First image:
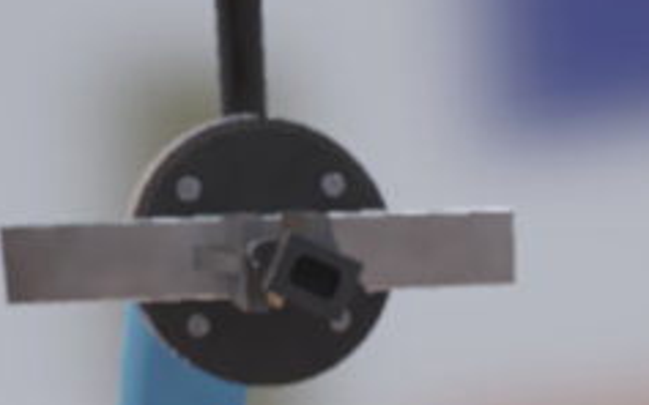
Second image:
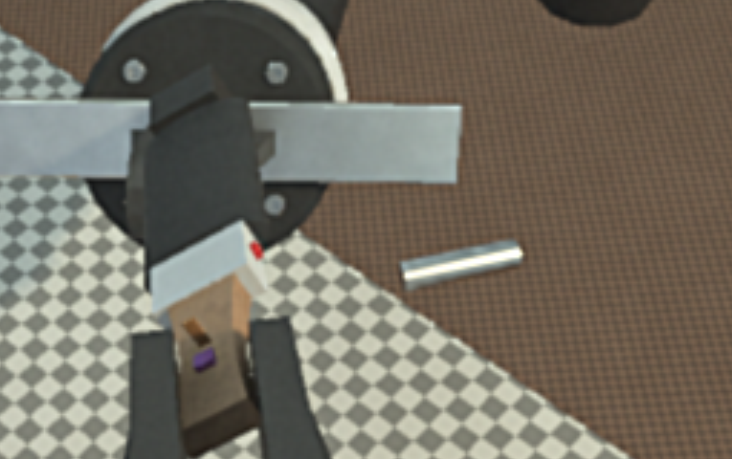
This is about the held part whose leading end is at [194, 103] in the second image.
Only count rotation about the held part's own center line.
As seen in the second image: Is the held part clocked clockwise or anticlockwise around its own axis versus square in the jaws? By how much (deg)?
26 degrees anticlockwise

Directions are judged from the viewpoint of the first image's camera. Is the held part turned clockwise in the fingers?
yes

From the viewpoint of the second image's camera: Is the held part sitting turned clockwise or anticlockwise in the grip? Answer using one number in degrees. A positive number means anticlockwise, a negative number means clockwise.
26

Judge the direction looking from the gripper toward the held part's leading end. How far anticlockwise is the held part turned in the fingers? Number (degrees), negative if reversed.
26
